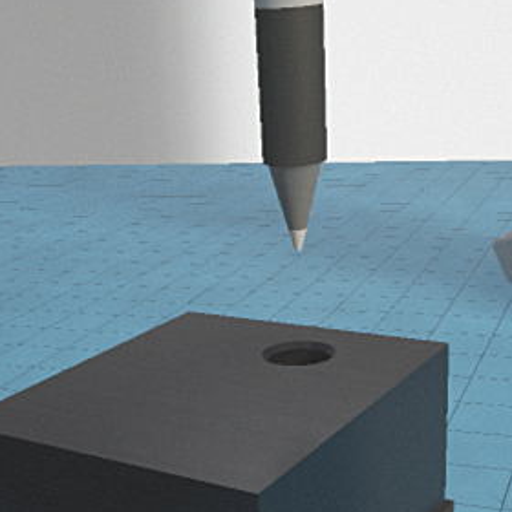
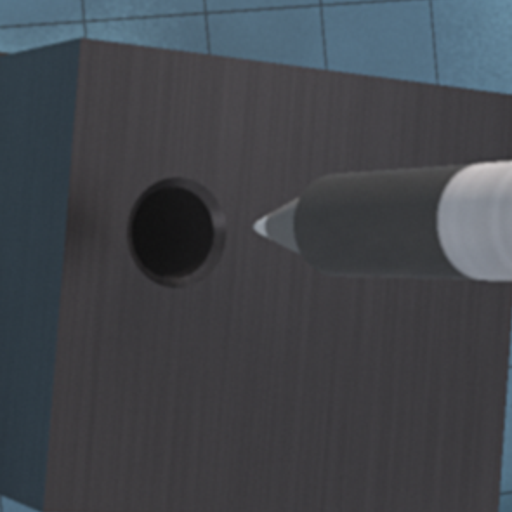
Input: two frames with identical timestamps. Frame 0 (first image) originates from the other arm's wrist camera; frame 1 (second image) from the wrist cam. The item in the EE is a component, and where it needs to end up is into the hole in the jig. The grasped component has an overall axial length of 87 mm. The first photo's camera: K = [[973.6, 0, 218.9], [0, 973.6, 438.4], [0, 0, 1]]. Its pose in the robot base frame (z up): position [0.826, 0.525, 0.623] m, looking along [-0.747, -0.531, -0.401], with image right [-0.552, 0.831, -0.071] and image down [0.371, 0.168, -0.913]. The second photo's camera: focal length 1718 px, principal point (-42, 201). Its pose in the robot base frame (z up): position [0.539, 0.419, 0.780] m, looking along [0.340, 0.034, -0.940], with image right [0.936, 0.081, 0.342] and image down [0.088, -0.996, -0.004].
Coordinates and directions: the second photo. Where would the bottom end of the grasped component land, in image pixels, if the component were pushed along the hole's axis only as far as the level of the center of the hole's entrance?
(180, 225)
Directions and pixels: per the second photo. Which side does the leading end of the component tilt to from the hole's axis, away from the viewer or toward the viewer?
Toward
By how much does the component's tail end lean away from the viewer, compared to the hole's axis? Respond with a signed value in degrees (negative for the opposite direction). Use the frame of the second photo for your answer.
+3
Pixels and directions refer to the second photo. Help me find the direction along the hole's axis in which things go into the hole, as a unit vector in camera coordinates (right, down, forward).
[-0.34, 0.00, 0.94]
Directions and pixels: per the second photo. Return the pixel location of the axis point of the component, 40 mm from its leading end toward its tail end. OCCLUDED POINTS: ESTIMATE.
(452, 222)
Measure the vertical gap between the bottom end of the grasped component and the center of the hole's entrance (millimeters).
22.4 mm
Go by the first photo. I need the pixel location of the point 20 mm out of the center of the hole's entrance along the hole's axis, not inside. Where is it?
(295, 260)
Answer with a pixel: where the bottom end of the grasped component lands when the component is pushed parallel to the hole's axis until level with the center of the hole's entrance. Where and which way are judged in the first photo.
(302, 354)
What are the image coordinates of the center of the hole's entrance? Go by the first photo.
(298, 353)
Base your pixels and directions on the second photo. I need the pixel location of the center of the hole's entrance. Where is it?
(177, 232)
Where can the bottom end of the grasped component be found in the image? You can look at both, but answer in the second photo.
(258, 226)
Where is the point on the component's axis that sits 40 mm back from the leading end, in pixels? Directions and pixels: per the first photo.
(290, 38)
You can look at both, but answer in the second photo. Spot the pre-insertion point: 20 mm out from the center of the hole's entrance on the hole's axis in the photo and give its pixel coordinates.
(245, 234)
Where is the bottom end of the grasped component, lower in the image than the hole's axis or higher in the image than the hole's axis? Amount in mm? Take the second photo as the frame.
Higher, 1.1 mm
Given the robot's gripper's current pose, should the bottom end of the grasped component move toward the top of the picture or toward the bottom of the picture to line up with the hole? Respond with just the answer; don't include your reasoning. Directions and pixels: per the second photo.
Down
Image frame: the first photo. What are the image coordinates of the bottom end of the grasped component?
(298, 249)
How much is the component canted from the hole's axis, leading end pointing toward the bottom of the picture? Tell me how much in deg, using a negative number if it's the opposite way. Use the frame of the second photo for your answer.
+1
